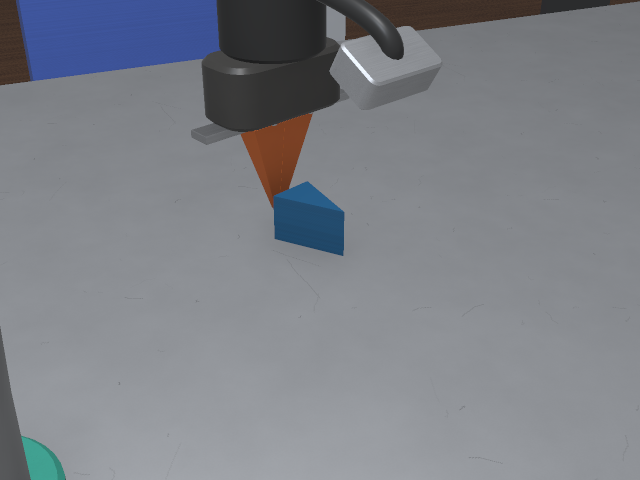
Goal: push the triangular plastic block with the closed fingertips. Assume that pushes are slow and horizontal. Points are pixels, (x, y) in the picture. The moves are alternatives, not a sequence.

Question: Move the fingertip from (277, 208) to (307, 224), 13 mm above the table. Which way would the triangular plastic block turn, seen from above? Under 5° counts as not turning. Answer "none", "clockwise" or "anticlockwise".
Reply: none

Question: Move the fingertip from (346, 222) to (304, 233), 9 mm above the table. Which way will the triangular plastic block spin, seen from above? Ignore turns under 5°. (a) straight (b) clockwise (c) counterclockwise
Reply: b

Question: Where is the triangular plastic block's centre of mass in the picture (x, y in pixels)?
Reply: (308, 217)

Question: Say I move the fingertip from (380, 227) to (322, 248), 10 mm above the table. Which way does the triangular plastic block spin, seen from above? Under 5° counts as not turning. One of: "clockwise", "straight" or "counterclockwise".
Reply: clockwise

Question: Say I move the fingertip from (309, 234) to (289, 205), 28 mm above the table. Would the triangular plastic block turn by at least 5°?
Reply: Yes.
